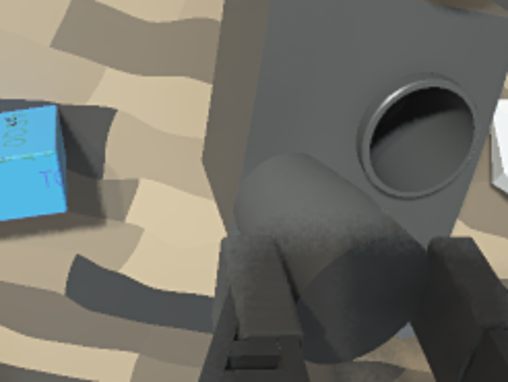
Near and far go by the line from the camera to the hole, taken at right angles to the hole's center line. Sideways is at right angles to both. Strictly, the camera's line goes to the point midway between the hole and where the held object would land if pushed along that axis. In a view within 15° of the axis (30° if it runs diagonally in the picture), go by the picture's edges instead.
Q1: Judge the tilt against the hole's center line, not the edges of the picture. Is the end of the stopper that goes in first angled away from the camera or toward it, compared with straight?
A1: toward
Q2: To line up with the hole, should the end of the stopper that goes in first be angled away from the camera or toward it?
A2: away
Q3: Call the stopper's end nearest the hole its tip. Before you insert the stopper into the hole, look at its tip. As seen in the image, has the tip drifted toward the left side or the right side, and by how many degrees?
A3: The left side, 7 degrees
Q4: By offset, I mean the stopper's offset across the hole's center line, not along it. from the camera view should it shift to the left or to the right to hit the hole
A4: to the right
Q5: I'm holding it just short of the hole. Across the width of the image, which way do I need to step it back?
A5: To the right.
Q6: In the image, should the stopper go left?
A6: No
